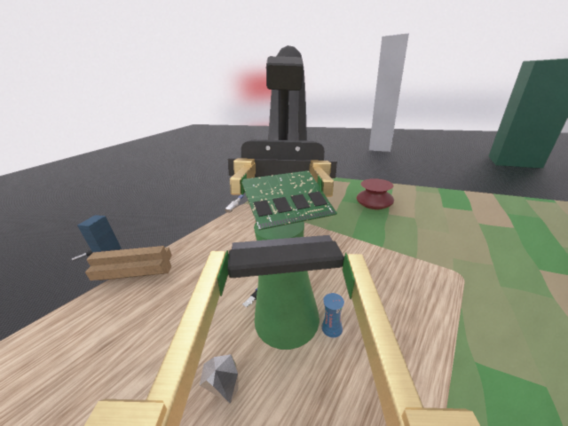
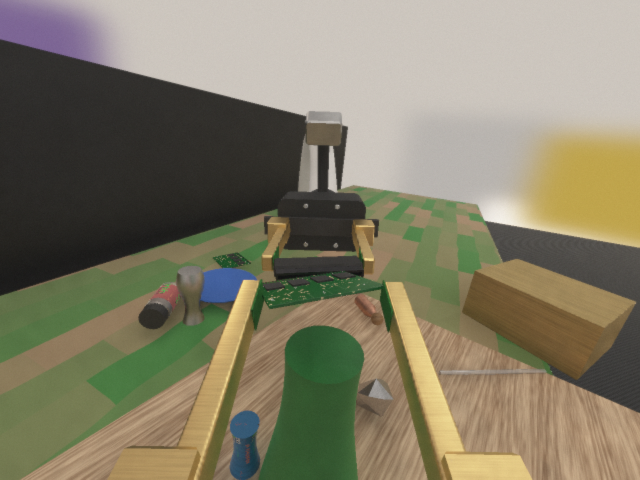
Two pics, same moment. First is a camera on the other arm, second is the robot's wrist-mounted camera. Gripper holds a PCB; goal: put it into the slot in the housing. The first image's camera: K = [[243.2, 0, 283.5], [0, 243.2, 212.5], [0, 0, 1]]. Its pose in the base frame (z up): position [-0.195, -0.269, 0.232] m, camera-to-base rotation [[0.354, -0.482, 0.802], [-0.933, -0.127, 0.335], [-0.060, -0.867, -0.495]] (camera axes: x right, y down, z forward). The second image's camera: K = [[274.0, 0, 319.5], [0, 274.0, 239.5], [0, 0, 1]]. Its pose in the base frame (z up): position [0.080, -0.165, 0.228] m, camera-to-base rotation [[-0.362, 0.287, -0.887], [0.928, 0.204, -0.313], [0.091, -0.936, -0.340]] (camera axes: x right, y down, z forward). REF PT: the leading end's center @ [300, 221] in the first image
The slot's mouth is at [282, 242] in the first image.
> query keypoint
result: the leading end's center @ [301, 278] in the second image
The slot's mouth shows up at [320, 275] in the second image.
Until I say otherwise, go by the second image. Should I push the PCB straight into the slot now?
Not yet. Tilt the PCB's rear end 15° left and 14° farther from the camera, pivoting on its leading end. Move the PCB 12.6 mm right and 8.7 mm farther from the camera. Then guide it straight in.

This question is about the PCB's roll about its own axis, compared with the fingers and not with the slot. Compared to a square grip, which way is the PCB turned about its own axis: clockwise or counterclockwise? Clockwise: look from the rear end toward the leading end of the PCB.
counterclockwise
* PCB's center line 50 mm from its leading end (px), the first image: [276, 176]
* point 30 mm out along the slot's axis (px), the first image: [276, 217]
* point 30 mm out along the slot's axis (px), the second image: [327, 298]
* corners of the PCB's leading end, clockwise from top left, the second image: [256, 283], [341, 271], [342, 273], [257, 285]
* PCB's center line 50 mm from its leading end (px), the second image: [331, 295]
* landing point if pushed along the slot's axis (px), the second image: [300, 268]
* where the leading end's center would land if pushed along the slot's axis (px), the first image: [304, 233]

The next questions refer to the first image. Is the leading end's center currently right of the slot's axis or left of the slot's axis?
right

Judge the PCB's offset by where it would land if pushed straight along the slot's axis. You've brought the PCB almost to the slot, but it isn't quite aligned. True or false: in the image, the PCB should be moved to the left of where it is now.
True

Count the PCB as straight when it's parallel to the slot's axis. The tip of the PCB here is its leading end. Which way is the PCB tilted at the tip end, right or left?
Right

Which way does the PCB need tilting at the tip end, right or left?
Left
